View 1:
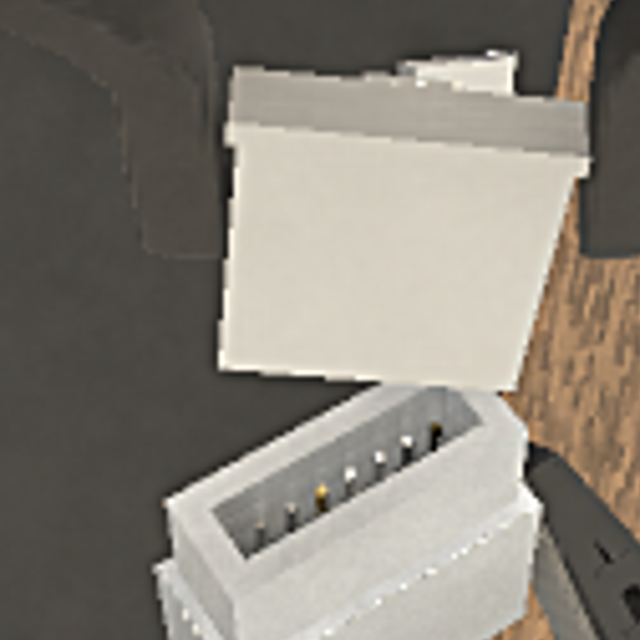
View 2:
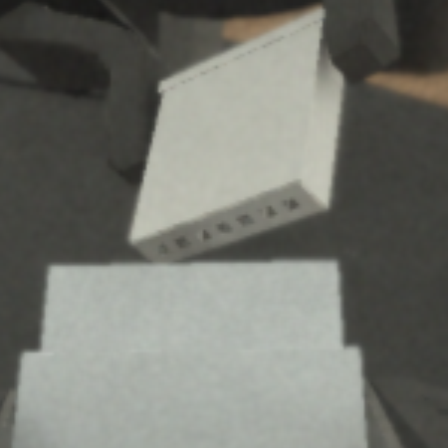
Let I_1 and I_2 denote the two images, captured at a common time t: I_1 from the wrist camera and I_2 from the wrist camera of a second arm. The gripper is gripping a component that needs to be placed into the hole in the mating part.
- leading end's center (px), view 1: (367, 356)
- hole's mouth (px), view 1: (350, 464)
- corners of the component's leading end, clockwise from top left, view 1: (223, 319), (509, 343), (513, 394), (217, 370)
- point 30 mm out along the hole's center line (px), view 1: (347, 238)
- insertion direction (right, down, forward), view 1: [-0.02, 0.66, 0.75]
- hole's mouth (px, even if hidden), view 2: (194, 295)
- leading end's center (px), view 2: (224, 227)
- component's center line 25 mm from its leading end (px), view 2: (252, 71)
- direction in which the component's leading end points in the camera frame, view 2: [-0.16, 0.83, -0.53]
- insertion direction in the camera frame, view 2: [-0.02, 0.84, -0.55]
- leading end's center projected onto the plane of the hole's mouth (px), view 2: (224, 306)
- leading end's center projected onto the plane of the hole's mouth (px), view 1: (367, 431)
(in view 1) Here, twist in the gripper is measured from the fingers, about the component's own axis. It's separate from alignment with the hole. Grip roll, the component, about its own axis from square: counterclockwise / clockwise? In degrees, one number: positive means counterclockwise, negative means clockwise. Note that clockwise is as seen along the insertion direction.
0
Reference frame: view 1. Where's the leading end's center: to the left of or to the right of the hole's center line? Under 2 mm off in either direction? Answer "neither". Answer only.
neither
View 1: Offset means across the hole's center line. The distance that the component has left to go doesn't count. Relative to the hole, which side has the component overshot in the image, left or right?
Right
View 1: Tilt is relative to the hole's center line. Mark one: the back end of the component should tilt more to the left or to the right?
left
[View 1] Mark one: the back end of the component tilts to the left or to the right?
right
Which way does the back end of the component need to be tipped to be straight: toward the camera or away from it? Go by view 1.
The back end needs to be tipped toward the camera.
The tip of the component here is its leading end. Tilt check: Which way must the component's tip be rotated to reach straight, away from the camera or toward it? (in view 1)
The tip must be rotated 4° away from the camera.
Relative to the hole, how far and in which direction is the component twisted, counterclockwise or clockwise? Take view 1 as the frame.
It's twisted 34° clockwise.
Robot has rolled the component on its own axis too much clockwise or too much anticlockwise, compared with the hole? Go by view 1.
clockwise
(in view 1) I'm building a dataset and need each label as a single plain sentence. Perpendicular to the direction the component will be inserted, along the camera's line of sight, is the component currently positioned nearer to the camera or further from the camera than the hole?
It is positioned further from the camera.
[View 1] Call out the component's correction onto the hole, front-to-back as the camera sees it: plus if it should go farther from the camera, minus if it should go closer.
-3.4 mm
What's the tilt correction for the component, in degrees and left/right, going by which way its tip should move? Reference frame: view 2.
8° right
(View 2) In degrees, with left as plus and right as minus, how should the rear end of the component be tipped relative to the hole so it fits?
+8°
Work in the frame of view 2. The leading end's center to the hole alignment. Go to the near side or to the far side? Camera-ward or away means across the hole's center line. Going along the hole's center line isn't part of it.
near side
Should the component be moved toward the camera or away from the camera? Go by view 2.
toward the camera
